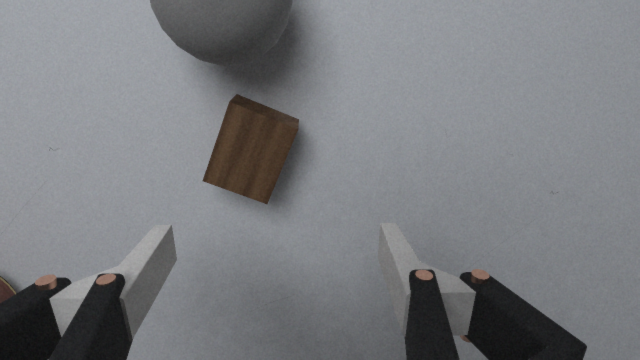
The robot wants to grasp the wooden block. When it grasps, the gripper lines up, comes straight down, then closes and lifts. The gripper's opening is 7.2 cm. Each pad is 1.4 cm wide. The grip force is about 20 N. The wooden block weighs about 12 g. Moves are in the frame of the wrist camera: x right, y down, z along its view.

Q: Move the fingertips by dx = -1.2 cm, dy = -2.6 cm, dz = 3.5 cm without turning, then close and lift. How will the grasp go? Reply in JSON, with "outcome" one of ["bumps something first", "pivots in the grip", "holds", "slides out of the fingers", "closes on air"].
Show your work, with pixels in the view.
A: Open fingertips: (176, 171) and (339, 171)
Their height above the table: 1.0 cm
Way in: clear.
The fingers overlap it by 0.8 cm from their tips.
Width at the pads: 3.3 cm
Once gripped, the pads press on it about 10° from head-on.
Weight: about 12 g
Center of mass: (252, 149), 1.1 cm horizontally from the middle of where it's gripped
The pads can hold that.
Answer: {"outcome": "holds"}

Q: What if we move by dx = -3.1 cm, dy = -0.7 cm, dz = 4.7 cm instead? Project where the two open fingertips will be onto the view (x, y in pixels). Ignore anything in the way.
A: (146, 211) and (299, 210)

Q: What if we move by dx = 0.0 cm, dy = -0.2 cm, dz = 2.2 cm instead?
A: (195, 229) and (370, 227)

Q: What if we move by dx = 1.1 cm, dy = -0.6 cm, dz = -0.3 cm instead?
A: (201, 226) and (410, 224)
